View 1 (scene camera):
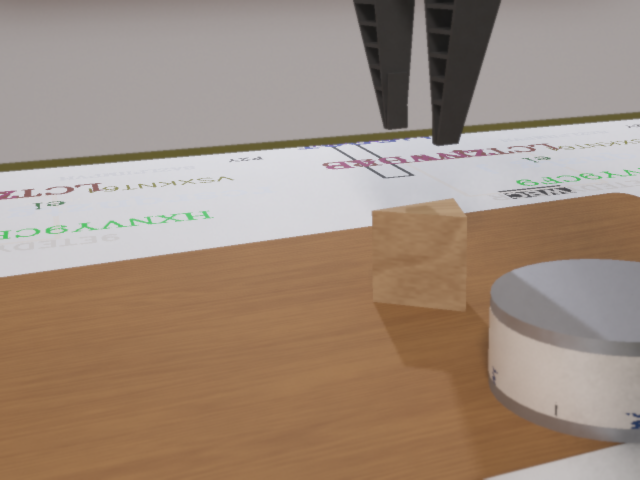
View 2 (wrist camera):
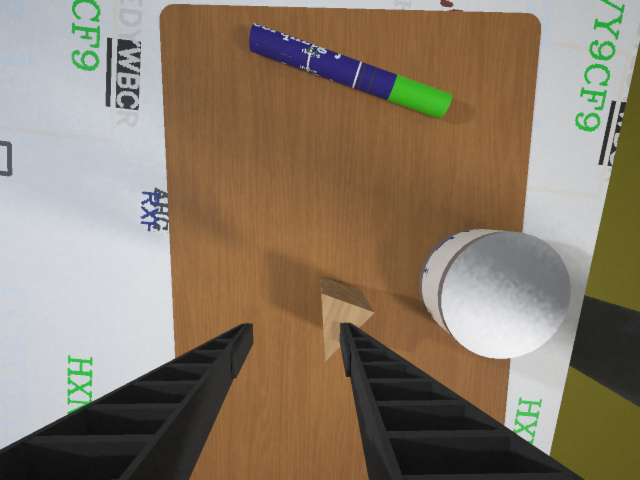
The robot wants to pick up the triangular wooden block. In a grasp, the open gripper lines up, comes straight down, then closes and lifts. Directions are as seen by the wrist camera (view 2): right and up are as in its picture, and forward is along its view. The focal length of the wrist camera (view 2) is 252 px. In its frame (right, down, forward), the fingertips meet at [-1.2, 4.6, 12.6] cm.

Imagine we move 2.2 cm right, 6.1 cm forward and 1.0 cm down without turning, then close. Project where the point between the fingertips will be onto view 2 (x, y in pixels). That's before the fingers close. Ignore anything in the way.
[333, 316]

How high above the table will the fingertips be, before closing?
1.3 cm

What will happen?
It's held firmly, and lifts cleanly.
